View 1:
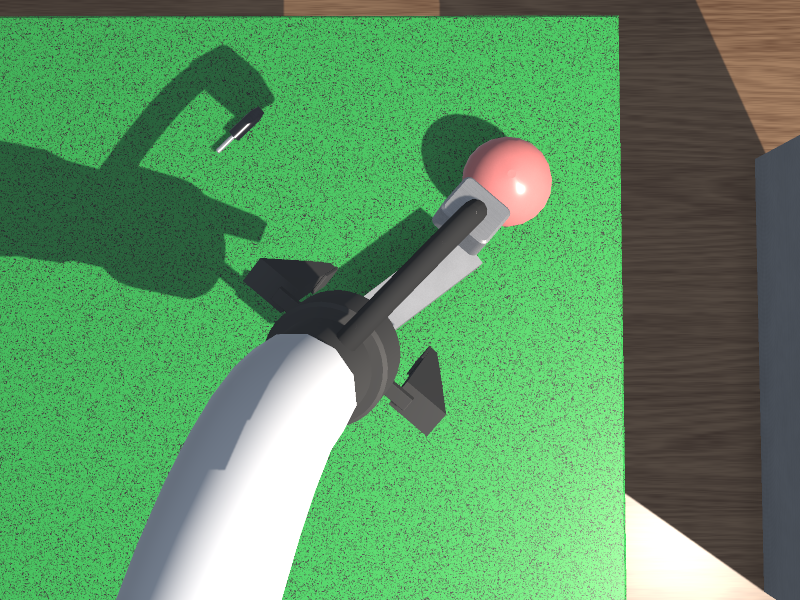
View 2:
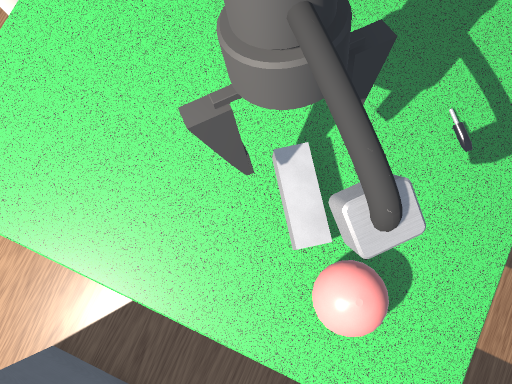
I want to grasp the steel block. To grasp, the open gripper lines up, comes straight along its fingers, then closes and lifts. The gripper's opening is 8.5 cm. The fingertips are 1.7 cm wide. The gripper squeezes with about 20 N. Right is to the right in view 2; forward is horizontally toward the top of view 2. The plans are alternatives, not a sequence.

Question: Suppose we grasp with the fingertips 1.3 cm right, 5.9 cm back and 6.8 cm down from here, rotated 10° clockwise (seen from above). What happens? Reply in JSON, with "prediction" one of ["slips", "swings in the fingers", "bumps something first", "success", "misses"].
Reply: {"prediction": "success"}

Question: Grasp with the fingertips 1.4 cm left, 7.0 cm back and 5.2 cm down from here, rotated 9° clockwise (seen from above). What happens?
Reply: A finger hits the steel block on the way in.

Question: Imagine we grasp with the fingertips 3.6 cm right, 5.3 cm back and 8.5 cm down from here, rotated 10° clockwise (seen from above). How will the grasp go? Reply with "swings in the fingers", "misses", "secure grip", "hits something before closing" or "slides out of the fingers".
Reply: hits something before closing
